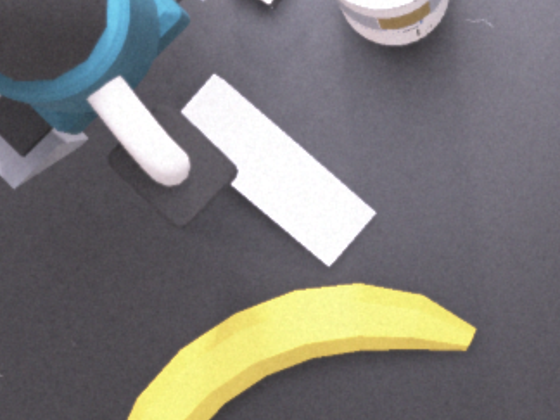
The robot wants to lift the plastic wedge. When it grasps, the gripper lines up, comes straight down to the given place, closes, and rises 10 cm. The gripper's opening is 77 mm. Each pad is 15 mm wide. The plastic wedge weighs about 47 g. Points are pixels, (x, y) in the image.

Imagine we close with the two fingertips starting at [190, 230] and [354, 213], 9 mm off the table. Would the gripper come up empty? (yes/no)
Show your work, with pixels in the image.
Way in: clear.
The fingers overlap it by 5 mm from their tips.
They meet a corner or a slope.
That's too steep for friction to hold.
Answer: yes
